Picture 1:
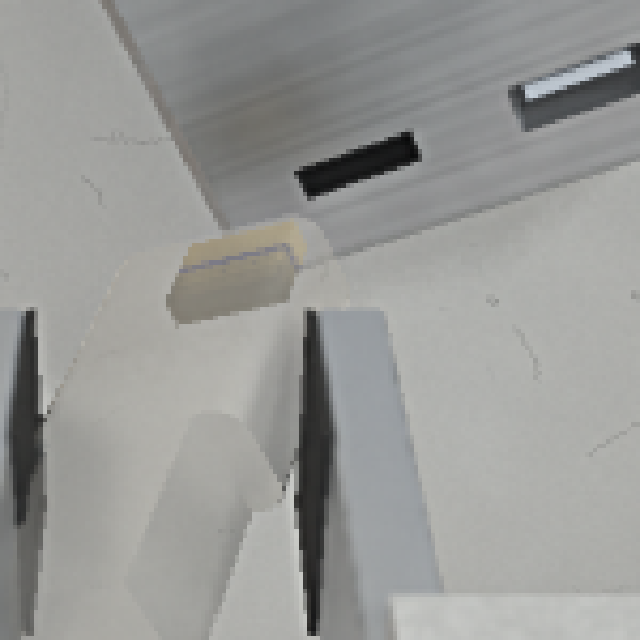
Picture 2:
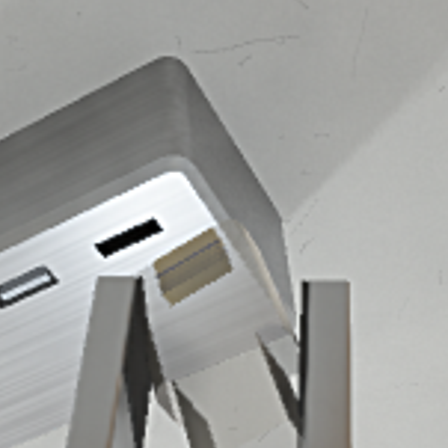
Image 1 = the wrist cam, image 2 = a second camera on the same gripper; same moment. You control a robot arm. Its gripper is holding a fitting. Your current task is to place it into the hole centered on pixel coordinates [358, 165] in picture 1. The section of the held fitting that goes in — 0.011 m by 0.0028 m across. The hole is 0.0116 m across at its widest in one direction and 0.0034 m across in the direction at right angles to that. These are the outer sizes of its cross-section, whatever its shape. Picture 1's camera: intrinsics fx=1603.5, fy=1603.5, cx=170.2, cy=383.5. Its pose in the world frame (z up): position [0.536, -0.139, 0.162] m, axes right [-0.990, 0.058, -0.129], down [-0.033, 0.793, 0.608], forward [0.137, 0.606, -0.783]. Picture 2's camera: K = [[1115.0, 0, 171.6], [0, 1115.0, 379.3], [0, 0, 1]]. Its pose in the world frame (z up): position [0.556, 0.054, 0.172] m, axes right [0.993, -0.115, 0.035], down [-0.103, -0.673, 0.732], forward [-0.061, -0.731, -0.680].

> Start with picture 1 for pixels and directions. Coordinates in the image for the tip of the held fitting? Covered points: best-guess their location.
[249, 243]

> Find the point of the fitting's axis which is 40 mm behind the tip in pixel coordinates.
[114, 563]

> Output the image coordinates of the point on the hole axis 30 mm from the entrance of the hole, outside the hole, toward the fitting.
[344, 357]

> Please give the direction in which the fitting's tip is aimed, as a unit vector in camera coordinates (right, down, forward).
[0.28, -0.65, 0.70]

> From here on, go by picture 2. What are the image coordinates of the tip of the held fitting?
[186, 249]

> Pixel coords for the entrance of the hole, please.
[128, 237]

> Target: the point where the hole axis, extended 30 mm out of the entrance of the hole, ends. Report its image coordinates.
[130, 371]

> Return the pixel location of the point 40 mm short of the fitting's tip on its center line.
[246, 425]

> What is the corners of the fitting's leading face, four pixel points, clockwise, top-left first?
[153, 260], [210, 226], [218, 238], [162, 271]

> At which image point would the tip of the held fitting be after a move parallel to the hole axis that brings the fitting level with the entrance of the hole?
[184, 215]

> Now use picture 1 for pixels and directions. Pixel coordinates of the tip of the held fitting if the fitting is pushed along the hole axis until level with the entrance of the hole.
[257, 195]

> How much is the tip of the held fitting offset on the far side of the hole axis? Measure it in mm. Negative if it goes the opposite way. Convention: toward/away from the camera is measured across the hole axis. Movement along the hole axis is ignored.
4.5

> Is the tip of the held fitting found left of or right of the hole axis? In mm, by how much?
Left, 9.1 mm

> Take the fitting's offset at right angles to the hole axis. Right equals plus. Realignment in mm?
9.1 mm

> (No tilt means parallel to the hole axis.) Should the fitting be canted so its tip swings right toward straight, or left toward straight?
Left

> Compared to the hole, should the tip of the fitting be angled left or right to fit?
Left.

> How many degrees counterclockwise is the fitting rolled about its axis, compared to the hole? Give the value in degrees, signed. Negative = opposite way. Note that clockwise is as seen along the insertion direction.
0.4

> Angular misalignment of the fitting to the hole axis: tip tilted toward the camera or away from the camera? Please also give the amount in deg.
Toward, 5.2°

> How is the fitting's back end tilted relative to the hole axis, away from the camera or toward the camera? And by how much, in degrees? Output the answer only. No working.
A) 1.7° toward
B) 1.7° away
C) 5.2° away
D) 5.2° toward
C

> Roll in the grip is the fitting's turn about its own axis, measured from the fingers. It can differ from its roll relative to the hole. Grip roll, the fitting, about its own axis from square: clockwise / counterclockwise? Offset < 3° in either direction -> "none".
Counterclockwise
